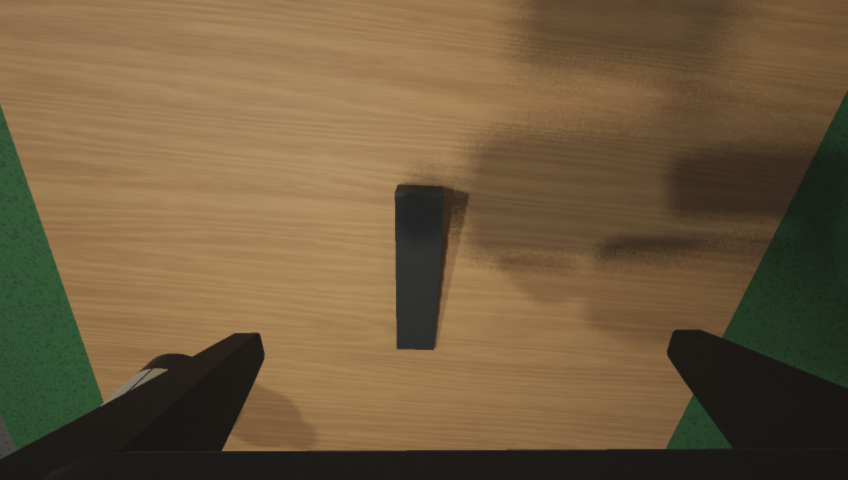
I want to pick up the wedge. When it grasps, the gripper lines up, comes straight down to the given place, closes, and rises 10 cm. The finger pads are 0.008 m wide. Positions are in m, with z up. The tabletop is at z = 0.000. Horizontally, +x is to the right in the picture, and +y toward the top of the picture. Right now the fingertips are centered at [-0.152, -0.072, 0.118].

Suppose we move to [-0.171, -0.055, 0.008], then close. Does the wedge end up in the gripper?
Yes.
